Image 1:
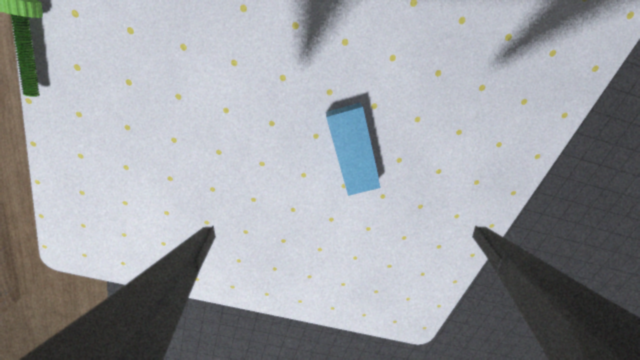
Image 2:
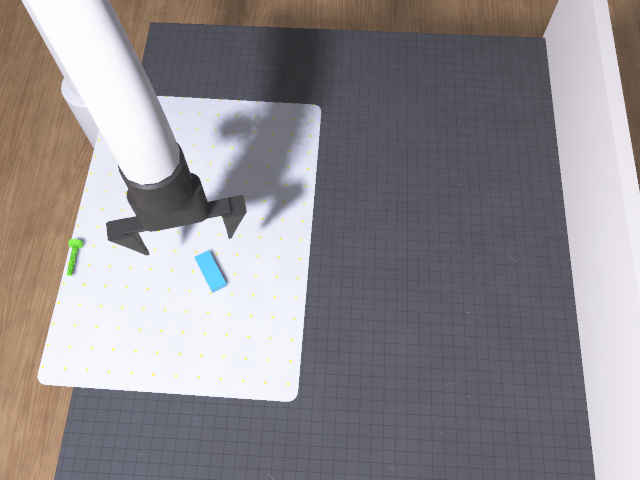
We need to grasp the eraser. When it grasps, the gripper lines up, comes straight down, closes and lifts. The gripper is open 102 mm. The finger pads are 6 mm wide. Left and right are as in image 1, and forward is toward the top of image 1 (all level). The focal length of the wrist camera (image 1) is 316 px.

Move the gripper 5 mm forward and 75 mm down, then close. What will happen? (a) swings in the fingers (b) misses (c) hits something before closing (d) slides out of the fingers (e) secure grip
b
